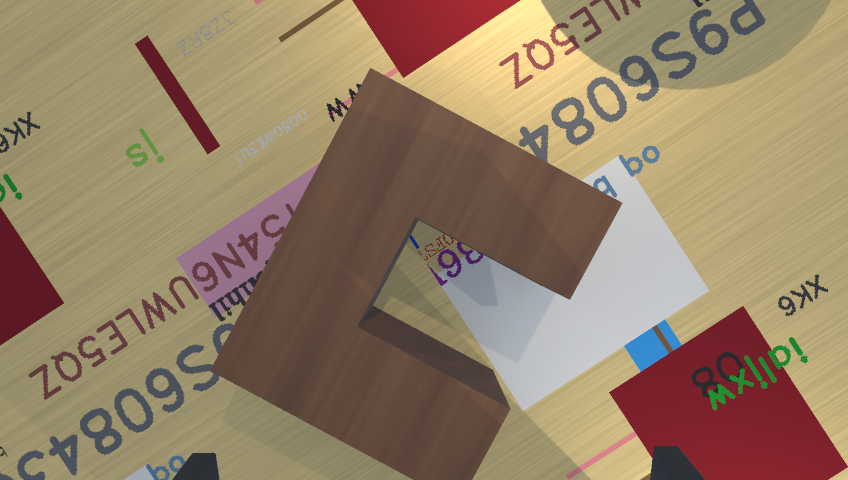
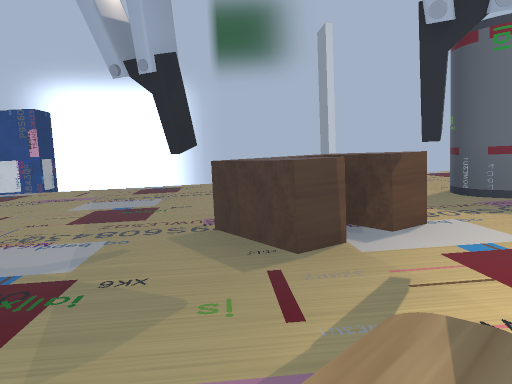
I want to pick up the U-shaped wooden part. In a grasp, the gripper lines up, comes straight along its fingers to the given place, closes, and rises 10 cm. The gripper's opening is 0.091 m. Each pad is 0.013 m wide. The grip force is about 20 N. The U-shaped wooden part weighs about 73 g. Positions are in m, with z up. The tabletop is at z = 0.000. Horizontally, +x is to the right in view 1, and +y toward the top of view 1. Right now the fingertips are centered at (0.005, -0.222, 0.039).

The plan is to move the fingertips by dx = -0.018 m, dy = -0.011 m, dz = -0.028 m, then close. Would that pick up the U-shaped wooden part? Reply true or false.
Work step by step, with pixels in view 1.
Open fingertips: (194, 470) and (537, 465)
Their height above the table: 0.011 m
Way in: clear.
The fingers overlap it by 0.016 m from their tips.
They meet a corner or a slope.
That's too steep for friction to hold.
Answer: false
